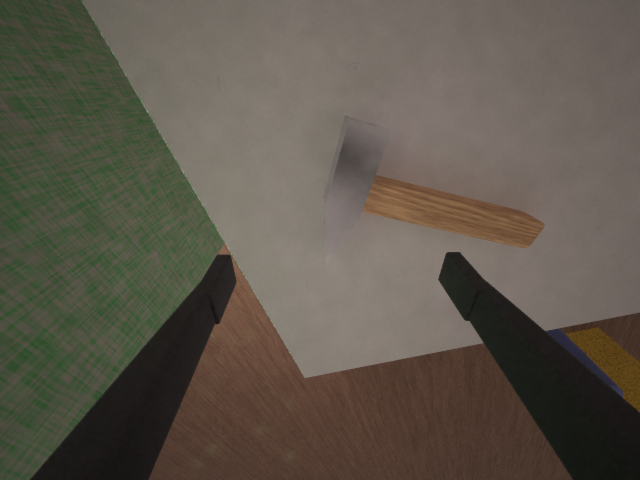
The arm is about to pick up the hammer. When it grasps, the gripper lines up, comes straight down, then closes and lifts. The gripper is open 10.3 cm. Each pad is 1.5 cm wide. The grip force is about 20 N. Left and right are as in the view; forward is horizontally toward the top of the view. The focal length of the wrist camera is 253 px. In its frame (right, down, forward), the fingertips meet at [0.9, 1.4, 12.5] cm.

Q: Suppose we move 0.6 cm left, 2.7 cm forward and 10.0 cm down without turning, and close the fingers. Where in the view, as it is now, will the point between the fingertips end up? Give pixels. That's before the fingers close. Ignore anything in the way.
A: [322, 162]

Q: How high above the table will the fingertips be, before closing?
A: 0.8 cm

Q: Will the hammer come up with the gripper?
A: Yes
